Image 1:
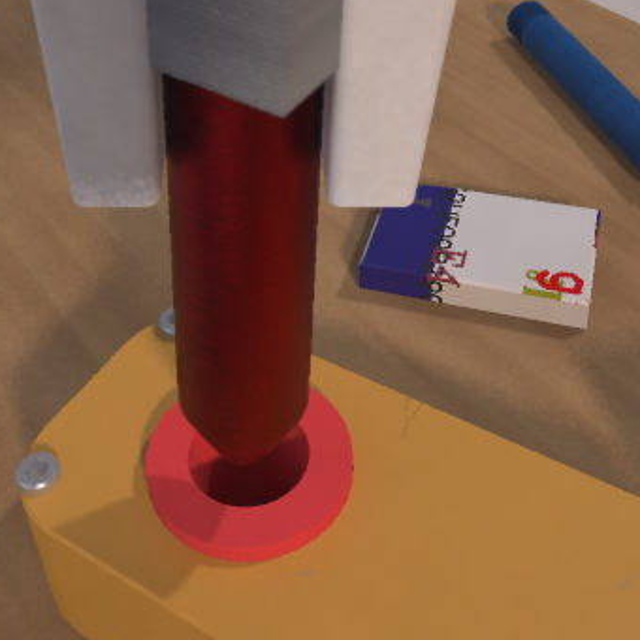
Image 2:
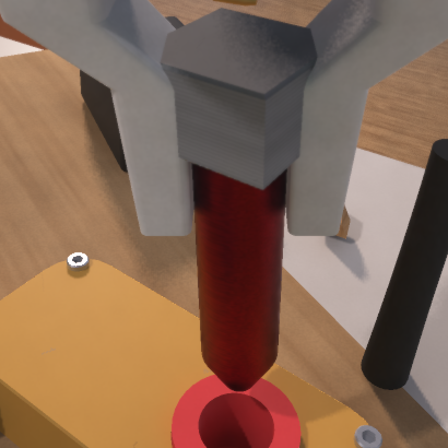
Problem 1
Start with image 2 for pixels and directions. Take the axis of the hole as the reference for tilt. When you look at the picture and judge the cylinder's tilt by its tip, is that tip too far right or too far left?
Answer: The tip is too far right.
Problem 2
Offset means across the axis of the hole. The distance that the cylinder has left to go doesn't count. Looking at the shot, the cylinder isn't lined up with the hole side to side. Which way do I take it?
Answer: Right
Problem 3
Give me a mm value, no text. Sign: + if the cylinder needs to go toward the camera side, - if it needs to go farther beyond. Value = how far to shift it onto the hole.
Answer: 5.1
